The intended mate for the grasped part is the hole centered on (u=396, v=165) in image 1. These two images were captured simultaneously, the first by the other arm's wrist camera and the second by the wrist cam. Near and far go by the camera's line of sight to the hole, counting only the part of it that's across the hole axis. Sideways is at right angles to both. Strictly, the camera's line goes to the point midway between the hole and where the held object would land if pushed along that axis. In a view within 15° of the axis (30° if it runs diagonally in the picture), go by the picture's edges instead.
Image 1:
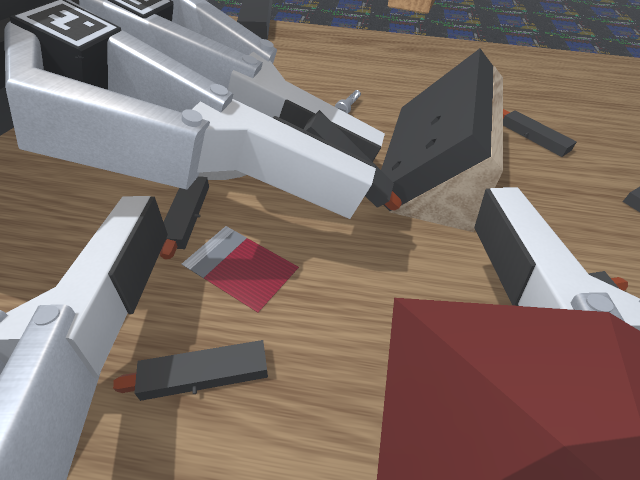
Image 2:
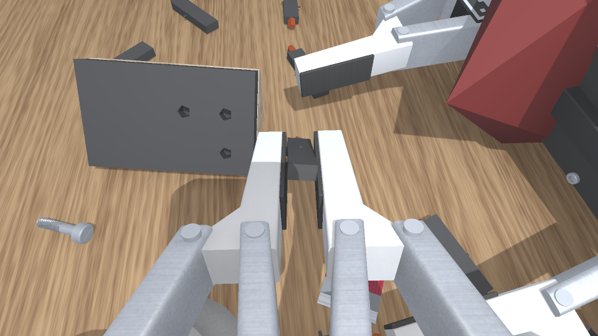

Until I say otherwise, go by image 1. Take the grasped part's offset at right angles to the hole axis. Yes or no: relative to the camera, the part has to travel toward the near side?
No
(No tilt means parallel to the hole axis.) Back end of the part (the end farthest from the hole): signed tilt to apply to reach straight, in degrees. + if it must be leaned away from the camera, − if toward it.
2°
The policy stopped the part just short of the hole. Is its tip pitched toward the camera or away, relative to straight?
Its tip is pitched away from the camera.
